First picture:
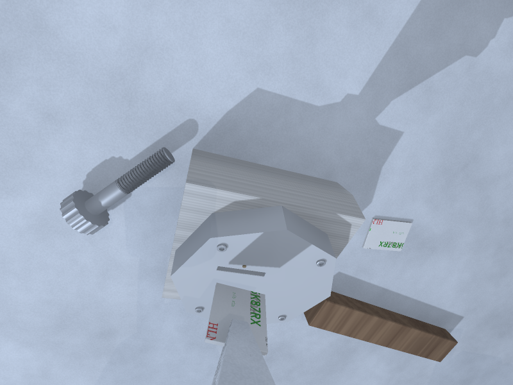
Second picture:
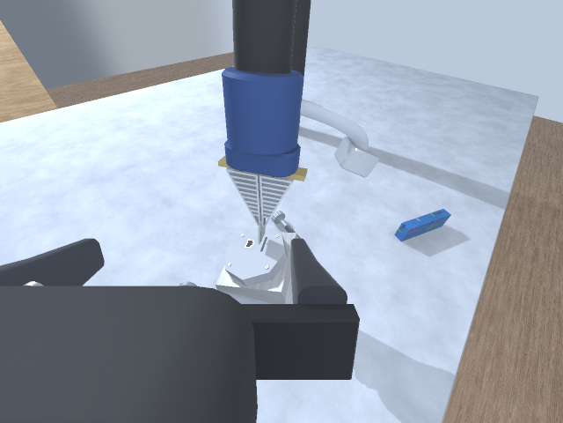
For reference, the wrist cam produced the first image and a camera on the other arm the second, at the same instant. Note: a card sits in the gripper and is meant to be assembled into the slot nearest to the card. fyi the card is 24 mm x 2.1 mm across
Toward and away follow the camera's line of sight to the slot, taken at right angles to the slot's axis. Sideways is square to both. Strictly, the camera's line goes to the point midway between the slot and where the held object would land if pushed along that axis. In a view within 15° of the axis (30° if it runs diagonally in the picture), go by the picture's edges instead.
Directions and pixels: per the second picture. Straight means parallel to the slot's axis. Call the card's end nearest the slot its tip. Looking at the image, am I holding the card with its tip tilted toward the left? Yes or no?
Yes

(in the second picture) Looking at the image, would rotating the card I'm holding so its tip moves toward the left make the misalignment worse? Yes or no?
Yes

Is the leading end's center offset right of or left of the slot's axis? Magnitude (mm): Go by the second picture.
right, 0.6 mm

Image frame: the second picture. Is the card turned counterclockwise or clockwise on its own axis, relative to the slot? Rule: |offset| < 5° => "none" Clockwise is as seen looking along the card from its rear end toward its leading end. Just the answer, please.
none
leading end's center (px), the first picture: [240, 290]
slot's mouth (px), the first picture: [241, 271]
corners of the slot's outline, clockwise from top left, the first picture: [218, 266], [266, 272], [264, 276], [216, 270]
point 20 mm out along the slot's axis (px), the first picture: [243, 308]
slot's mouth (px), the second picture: [264, 243]
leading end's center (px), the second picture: [261, 238]
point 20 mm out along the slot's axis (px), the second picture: [259, 234]
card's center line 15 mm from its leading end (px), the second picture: [261, 230]
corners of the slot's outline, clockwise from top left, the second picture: [265, 236], [267, 236], [262, 251], [260, 251]
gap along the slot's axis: 10.6 mm
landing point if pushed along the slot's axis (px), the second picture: [264, 243]
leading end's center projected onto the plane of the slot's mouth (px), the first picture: [239, 271]
